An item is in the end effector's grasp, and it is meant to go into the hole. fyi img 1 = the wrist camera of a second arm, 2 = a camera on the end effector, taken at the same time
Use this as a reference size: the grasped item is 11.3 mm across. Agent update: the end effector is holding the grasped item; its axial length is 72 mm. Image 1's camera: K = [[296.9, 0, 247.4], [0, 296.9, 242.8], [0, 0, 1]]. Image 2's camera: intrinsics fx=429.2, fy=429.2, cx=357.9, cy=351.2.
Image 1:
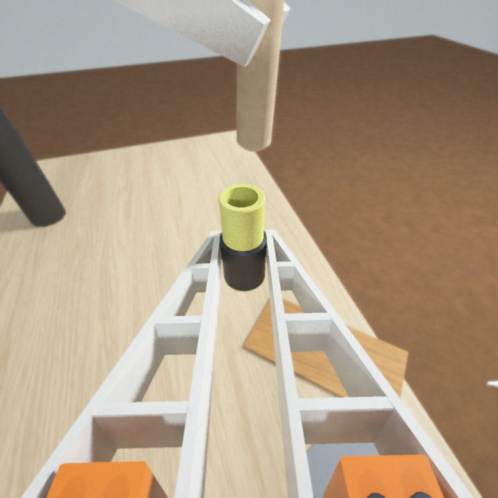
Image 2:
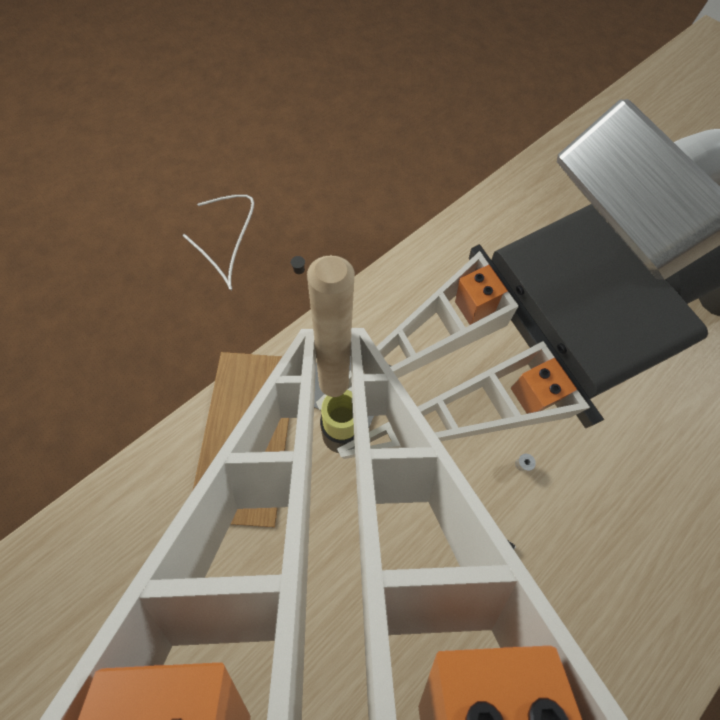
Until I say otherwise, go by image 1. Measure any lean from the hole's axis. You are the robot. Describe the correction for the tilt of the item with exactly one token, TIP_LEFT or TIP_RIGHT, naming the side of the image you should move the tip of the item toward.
TIP_RIGHT

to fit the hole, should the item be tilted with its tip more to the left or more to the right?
right

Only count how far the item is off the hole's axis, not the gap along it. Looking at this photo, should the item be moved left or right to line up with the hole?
It should be moved left.

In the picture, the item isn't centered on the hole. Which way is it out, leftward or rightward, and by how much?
Rightward, 4.5 mm

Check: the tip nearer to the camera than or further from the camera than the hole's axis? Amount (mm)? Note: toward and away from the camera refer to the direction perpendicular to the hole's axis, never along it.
further, 1.4 mm
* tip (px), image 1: (253, 145)
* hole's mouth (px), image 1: (241, 196)
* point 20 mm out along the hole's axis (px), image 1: (239, 148)
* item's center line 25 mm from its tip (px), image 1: (257, 61)
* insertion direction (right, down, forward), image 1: [0.01, 0.69, 0.73]
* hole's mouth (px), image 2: (341, 408)
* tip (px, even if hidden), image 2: (333, 384)
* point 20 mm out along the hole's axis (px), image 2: (342, 393)
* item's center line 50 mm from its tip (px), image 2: (332, 317)
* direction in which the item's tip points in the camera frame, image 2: [-0.04, 0.45, 0.89]
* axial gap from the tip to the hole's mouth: 20.1 mm
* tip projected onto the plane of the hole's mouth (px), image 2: (334, 400)
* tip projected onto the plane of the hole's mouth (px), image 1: (253, 194)

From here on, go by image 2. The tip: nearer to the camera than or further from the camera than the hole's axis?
further

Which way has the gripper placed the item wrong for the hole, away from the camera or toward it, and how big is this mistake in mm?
Away from the camera, 3.6 mm.

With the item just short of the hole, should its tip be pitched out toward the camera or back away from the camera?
Back away from the camera
